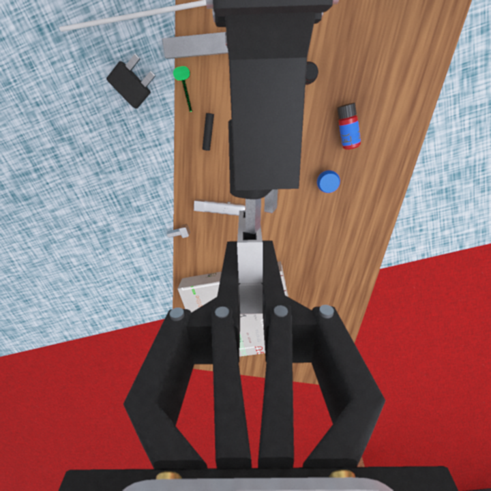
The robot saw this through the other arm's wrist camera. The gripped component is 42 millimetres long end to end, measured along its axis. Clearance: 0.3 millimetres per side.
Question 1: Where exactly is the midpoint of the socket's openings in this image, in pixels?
[249, 224]
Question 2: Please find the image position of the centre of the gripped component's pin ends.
[262, 220]
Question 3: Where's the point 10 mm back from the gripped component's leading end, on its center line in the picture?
[263, 198]
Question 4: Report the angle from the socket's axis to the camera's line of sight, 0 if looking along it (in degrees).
66.4°
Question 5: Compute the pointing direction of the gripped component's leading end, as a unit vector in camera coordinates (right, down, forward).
[0.00, 0.88, 0.48]
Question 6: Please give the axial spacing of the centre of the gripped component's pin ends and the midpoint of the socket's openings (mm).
1 mm
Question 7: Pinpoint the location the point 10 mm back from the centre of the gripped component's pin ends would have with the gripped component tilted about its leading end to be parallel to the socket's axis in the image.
[262, 197]
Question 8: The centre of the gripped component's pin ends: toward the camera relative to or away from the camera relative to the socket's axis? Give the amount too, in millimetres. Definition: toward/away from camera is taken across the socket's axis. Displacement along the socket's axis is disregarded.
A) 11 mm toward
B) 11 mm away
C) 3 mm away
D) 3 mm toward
C
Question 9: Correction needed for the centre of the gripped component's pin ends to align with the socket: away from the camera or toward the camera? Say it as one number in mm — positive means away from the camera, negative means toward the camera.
-3
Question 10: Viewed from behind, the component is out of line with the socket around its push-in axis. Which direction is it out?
Clockwise
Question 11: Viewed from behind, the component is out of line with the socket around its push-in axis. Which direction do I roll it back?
Counterclockwise
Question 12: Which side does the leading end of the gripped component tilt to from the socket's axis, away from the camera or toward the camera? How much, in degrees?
Away, 2.0°
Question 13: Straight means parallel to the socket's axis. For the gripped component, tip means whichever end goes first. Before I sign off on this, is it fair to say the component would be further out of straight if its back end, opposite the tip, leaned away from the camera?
No
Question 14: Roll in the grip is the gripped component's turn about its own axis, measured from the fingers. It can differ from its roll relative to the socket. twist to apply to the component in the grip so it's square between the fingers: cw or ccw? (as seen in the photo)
ccw
